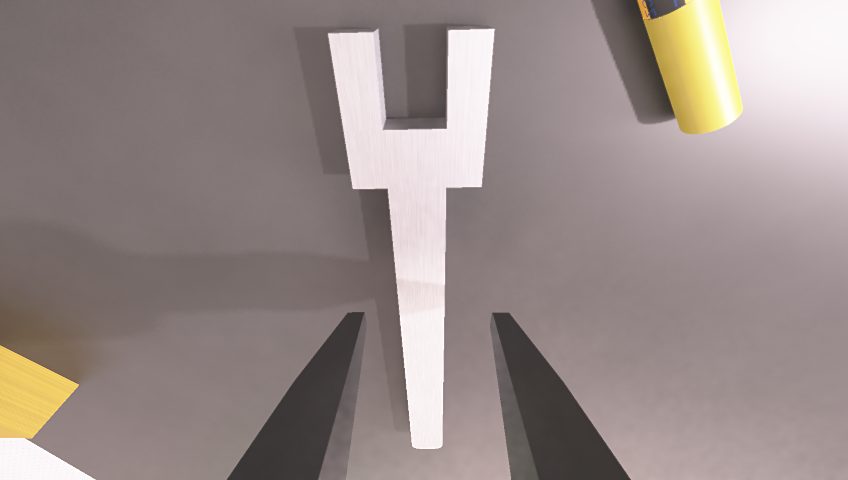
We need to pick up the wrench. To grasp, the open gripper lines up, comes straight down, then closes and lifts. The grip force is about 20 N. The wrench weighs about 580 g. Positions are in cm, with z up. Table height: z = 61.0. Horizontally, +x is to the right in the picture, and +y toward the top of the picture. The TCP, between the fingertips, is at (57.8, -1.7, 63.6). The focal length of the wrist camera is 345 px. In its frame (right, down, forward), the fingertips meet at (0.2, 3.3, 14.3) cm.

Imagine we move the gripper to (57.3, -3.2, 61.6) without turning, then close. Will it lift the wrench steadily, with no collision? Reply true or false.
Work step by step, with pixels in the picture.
Open fingertips: (365, 306) and (471, 307)
Their height above the table: 0.6 cm
Way in: clear.
The fingers overlap it by 0.6 cm from their tips.
Width at the pads: 2.0 cm
Once gripped, the pads press on it head-on.
Weight: about 580 g
Center of mass: (422, 304), 0.2 cm horizontally from the middle of where it's gripped
The pads can hold that.
Answer: true

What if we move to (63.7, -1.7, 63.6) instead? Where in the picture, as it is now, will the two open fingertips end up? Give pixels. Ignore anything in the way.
(507, 317) and (632, 318)

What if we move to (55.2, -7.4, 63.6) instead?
(325, 393) and (427, 393)

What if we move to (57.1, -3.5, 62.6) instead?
(357, 325) and (467, 325)
